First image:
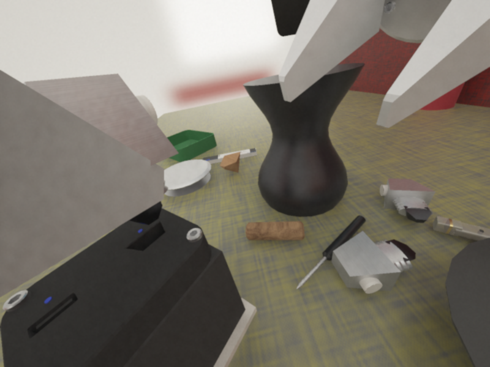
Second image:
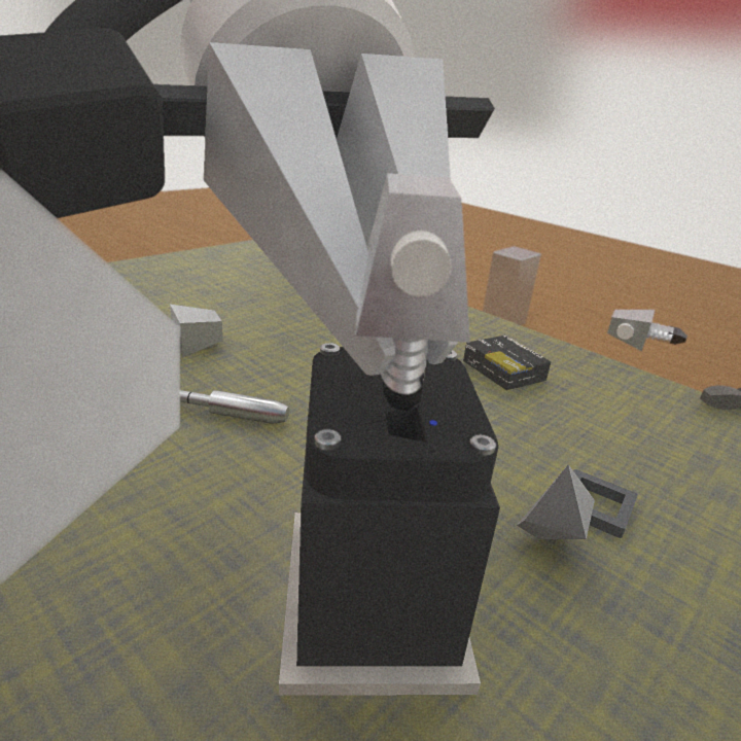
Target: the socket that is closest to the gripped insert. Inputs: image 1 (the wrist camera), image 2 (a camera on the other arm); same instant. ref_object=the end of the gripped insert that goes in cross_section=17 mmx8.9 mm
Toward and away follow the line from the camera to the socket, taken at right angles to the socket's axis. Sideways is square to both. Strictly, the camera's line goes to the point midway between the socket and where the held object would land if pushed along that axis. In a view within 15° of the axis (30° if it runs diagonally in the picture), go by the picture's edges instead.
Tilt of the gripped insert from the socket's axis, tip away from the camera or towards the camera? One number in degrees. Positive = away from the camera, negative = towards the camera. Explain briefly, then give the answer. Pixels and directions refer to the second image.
If it were straight, the gripped insert would be seen about 60° from end-on
It's seen about 57° from end-on
Its top leans 60 - 57 = 3° towards the camera, so its tip points away from the camera
Answer: +3
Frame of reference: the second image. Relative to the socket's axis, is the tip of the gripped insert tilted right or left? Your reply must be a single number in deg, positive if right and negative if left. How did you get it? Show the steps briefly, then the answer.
Tip at [398, 402]
50 mm back along its center line: [419, 205]
If it were straight, that would be at [421, 203]
The difference has a component of 1.9 px left
At about 4.7 px/mm, that's 1.9 / 4.7 = 0.4 mm
Its top leans asin(0.4 / 50) = 0° that way
Answer: 0
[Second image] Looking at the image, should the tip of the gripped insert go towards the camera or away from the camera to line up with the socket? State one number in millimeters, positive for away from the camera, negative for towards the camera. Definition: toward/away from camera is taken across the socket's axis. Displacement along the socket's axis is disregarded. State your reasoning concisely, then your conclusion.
The second image: tip at [398, 402], socket at [404, 422]
The first image: tip at [151, 220], socket at [149, 237]
Let g be the gap along the axis, d the offset away from the second image's camera, and s the offset to the right in the second image
s ≈ -2.2 mm
In the second image it looks 4.8 mm out along the axis: 0.84 g + 0.54 d = 4.8
In the first image it looks 4.4 mm across the axis (right is positive): -1.0 d - 0.01 s = 4.4
Solving: g = 8.5 mm, d = -4.4 mm
Answer: +4.4
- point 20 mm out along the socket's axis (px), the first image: [125, 204]
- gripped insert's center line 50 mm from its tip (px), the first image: [81, 96]
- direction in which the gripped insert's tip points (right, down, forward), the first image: [0.13, 0.84, 0.52]
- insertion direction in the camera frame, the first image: [0.17, 0.83, 0.54]
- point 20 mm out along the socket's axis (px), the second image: [412, 356]
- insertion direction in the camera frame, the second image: [-0.08, 0.88, 0.46]
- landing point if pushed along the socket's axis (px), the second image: [394, 430]
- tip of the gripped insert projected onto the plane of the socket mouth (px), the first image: [160, 233]
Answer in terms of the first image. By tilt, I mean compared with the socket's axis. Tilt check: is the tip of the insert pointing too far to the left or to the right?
left
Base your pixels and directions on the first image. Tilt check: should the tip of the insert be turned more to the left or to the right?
right
